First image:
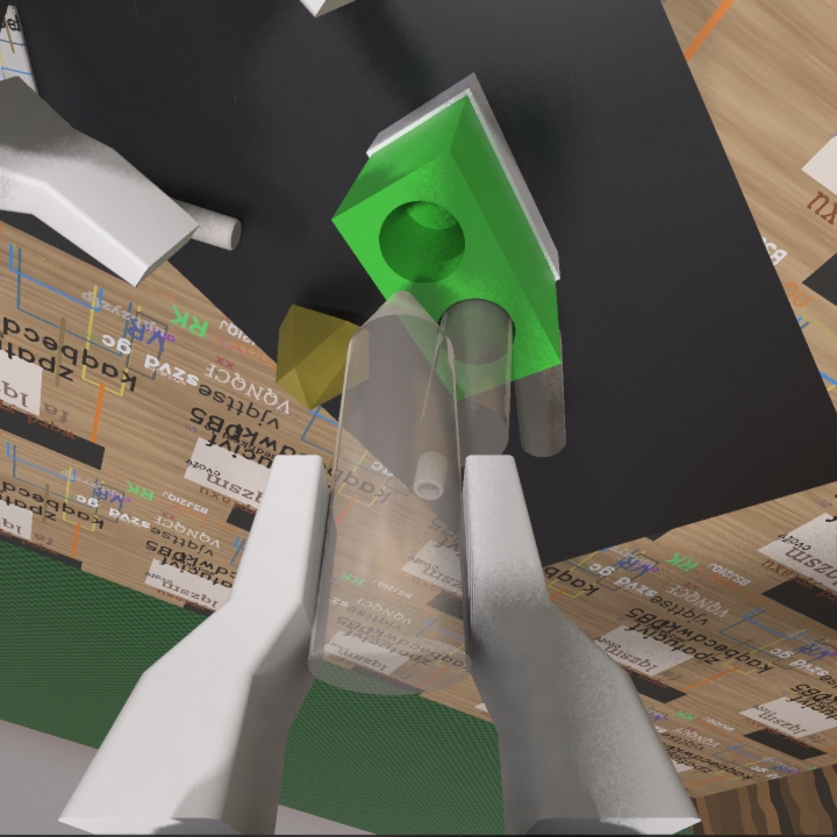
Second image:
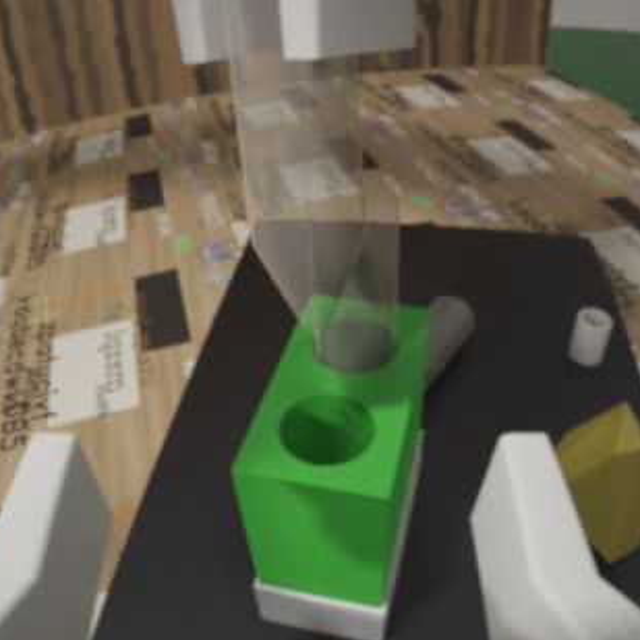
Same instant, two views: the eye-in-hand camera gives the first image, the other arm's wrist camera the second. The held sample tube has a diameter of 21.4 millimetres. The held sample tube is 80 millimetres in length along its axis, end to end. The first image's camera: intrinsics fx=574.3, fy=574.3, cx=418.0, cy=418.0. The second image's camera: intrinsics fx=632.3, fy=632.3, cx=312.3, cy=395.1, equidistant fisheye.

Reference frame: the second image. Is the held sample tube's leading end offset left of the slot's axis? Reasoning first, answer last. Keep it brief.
Tip at (317, 325), slot at (327, 428)
Gap along the axis ≈ 31.6 mm
Pushed straight in, it lands at (323, 431)
Its miss has a component of 3.8 px left
Scale that way ≈ 4.24 px/mm
Offset = 3.8 / 4.24 = 0.9 mm
Answer: Yes
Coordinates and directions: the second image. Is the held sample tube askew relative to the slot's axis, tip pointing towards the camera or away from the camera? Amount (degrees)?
10° towards
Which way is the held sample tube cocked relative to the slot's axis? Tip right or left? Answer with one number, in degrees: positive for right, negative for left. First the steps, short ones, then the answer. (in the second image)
Tip at (317, 325)
50 mm back along its center line: (293, 72)
If it were straight, that would be at (301, 80)
The difference has a component of 8.0 px left
At about 6.08 px/mm, that's 8.0 / 6.08 = 1.3 mm
Its tail end leans asin(1.3 / 50) = 1° that way, so its tip points right
Answer: 1
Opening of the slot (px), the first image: (421, 244)
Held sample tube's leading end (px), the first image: (402, 300)
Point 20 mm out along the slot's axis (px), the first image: (410, 280)
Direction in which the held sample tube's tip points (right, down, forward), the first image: [0.00, -0.73, 0.68]
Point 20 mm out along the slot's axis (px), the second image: (323, 365)
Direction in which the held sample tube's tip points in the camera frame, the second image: [0.08, 0.82, 0.57]
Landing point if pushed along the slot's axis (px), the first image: (421, 239)
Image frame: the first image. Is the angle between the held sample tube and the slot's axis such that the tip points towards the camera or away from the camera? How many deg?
3° towards
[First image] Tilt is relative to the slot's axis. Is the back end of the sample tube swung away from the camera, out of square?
Yes
